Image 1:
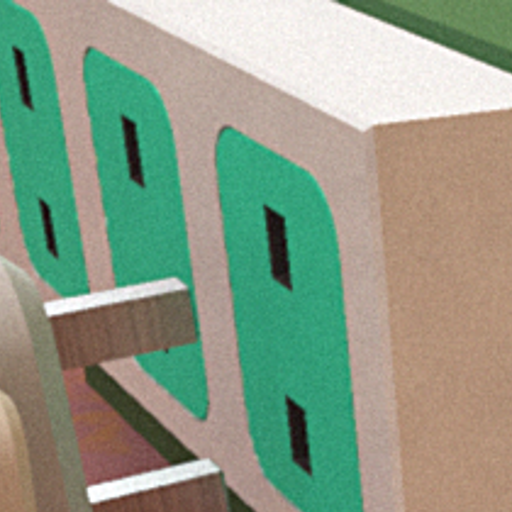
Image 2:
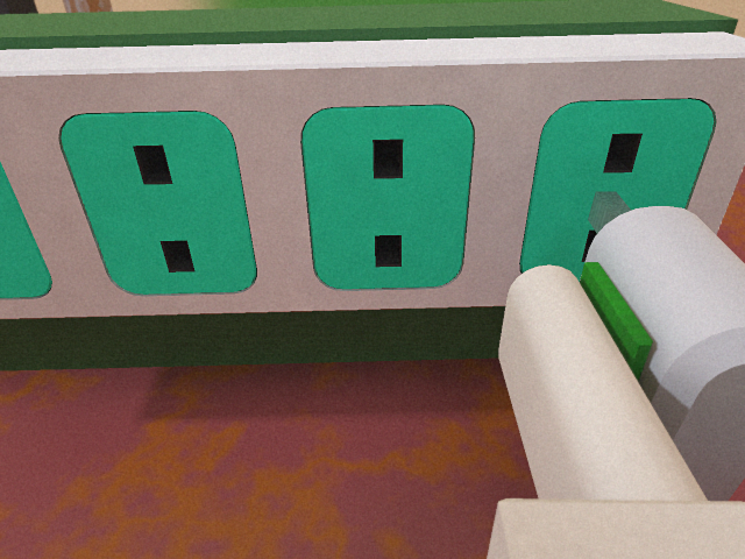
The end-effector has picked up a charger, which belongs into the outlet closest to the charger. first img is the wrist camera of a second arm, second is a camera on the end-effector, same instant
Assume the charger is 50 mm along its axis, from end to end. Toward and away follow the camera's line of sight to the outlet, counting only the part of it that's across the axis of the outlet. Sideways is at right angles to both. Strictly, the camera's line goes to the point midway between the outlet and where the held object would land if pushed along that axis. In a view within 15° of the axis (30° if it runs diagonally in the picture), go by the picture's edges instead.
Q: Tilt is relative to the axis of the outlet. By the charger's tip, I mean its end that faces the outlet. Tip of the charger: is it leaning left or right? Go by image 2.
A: Right.

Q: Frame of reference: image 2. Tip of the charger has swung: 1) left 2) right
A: 2

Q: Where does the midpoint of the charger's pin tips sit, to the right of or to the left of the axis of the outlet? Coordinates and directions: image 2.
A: Left

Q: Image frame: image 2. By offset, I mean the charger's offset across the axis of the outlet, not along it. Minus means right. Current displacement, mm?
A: 9 mm

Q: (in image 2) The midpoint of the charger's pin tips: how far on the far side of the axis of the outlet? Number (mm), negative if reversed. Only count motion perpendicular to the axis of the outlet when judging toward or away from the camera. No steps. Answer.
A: 1

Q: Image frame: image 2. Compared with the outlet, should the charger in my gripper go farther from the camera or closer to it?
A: It should go closer to the camera.

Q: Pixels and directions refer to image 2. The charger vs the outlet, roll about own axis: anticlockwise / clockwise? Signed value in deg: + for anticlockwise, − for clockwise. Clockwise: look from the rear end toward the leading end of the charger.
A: -1

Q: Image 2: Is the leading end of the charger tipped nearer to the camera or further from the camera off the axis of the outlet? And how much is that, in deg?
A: Nearer, 1°

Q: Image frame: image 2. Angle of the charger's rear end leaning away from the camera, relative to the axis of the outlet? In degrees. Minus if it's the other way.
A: 1
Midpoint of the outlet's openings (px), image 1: (288, 344)
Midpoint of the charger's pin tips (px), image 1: (207, 401)
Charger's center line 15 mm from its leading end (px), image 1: (76, 431)
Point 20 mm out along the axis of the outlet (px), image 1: (111, 376)
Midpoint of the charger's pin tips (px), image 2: (587, 250)
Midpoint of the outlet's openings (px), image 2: (609, 202)
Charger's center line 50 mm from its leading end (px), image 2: (710, 455)
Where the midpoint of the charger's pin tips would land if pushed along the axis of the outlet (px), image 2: (574, 232)
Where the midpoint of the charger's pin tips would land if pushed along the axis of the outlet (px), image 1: (274, 388)
